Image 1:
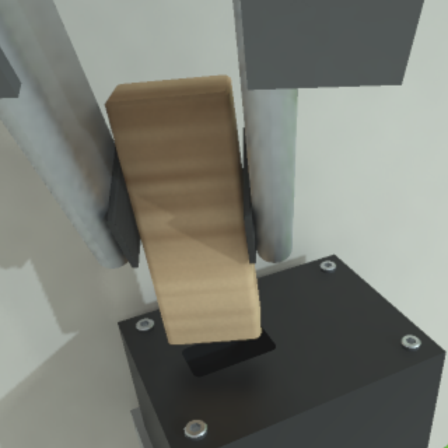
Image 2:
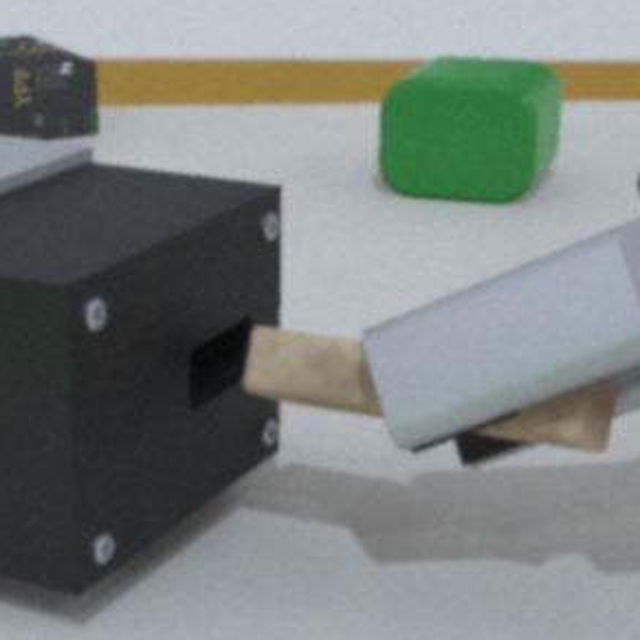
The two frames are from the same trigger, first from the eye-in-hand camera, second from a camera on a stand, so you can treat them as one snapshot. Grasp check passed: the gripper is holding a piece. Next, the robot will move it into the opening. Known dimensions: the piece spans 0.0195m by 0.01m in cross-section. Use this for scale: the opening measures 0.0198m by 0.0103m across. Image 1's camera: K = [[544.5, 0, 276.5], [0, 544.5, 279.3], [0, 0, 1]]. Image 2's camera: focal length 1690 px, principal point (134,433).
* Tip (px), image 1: (215,327)
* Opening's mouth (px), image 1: (229,349)
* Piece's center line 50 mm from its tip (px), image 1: (170,95)
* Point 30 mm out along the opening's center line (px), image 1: (215,233)
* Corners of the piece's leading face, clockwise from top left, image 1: (176,317), (258,310), (258,338), (170,345)
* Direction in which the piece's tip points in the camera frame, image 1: [0.08, 0.80, 0.60]
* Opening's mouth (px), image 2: (221,362)
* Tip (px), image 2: (270,365)
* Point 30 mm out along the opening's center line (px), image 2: (397,395)
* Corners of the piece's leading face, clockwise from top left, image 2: (252,328), (297,345), (287,400), (242,386)
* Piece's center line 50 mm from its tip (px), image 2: (590,413)
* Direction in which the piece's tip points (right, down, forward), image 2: [-0.87, -0.16, 0.46]
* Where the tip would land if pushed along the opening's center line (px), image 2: (228,357)
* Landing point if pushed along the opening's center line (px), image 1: (219,353)
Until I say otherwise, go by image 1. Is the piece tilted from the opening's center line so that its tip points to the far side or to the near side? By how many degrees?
Far side, 1 degree
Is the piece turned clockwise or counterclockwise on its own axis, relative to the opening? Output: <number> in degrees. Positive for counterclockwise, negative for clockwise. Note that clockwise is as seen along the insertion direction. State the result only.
-25
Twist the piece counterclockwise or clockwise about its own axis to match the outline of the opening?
Counterclockwise
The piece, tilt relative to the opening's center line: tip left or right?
Right
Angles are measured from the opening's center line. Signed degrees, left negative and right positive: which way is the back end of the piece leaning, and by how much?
-3°
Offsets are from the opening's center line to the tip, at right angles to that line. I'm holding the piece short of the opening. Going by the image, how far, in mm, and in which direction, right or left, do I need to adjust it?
2 mm, right
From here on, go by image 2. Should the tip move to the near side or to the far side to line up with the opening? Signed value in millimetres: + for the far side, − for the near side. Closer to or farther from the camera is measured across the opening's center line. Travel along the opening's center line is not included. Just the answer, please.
-2
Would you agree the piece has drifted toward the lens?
No
